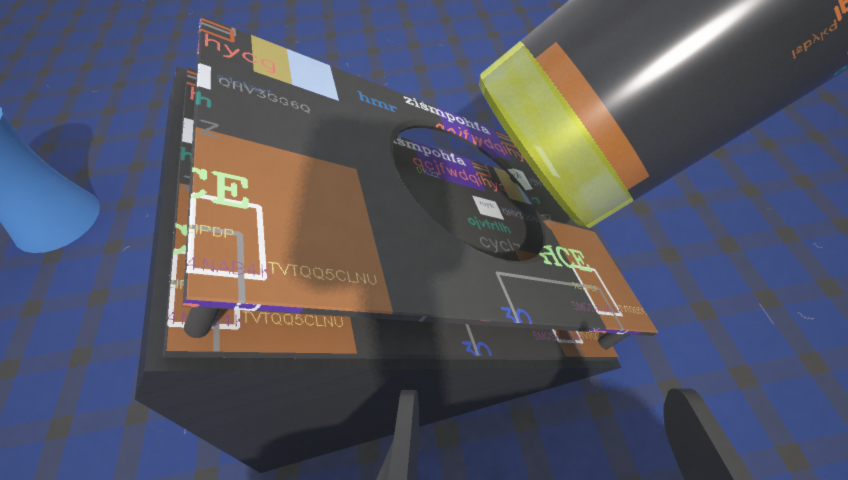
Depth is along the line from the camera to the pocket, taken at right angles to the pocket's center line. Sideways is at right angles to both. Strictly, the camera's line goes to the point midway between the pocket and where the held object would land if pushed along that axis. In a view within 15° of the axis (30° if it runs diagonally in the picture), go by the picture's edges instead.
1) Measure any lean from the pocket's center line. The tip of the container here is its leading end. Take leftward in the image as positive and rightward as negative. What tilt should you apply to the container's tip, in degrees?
-14°
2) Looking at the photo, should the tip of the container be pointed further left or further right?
It should be pointed further right.
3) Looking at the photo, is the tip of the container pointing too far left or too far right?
It's pointing too far left.
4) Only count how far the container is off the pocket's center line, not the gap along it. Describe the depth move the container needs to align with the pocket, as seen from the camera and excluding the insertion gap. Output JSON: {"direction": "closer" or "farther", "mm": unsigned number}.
{"direction": "closer", "mm": 7.8}
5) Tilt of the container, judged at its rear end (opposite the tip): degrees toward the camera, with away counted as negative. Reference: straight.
-15°
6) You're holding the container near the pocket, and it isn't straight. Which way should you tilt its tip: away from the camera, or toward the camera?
away
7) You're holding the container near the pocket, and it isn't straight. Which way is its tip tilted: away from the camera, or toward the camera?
toward
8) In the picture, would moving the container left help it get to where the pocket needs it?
Yes
